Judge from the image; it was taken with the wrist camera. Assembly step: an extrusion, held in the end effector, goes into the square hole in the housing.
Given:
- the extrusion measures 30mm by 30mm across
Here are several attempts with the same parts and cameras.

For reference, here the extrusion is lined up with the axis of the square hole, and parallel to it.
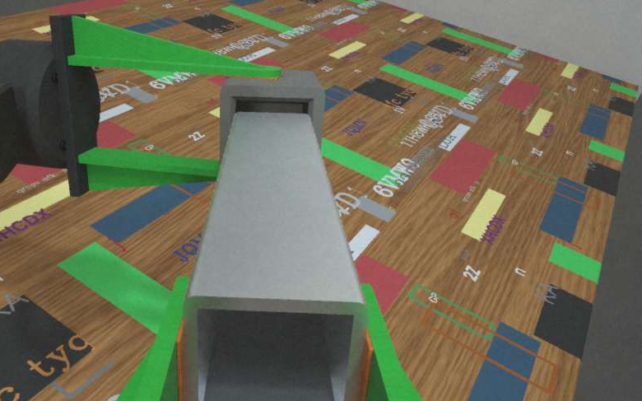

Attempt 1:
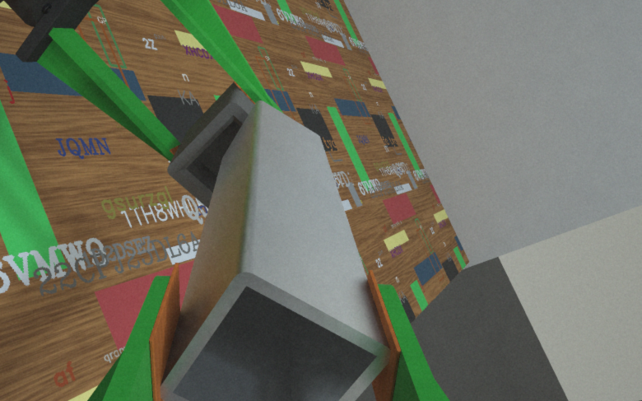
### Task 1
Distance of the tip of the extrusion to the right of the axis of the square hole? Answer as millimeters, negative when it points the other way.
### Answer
+13.0
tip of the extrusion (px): (270, 149)
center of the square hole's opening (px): (235, 170)
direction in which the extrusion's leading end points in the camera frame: [0.04, -0.41, 0.91]

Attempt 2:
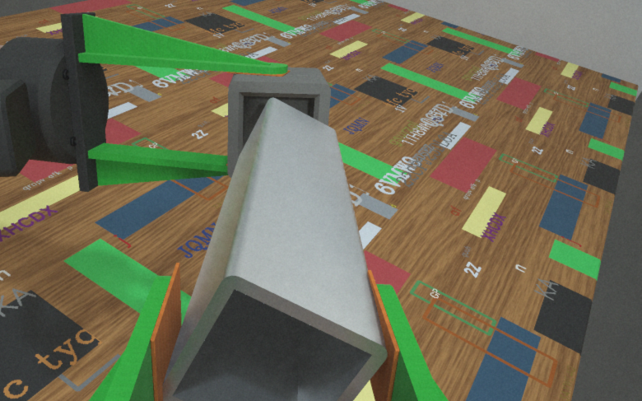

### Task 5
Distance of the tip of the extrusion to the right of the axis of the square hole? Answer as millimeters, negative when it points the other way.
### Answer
+3.1
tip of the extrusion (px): (286, 146)
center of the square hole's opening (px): (277, 133)
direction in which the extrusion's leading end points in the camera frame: [0.09, -0.42, 0.91]

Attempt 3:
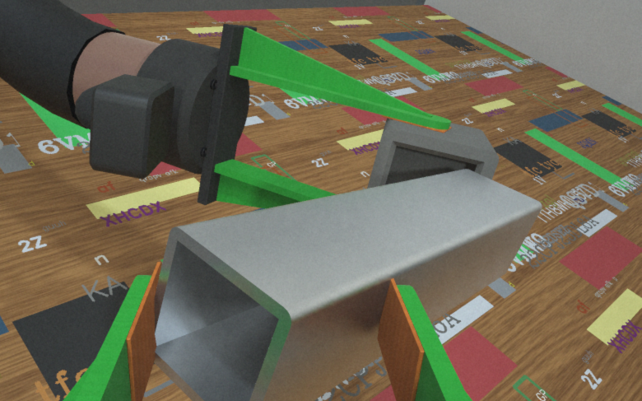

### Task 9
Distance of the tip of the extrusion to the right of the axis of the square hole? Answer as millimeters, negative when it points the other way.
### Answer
+18.4
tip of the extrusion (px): (483, 221)
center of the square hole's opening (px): (424, 193)
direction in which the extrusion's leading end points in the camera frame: [0.67, -0.15, 0.73]

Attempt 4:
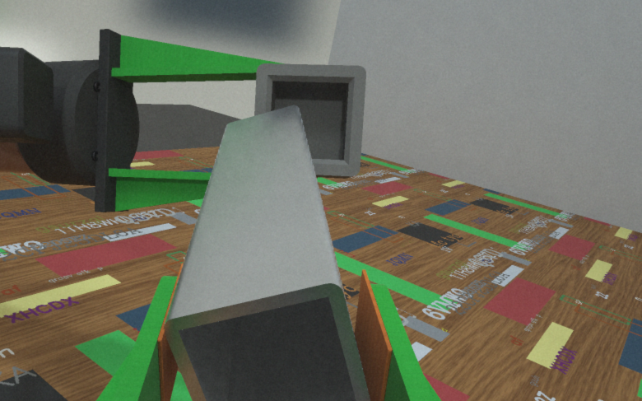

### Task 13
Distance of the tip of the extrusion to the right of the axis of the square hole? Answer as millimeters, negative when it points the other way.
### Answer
-14.7
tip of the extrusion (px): (270, 149)
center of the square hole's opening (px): (308, 119)
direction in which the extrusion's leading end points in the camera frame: [0.04, -0.41, 0.91]
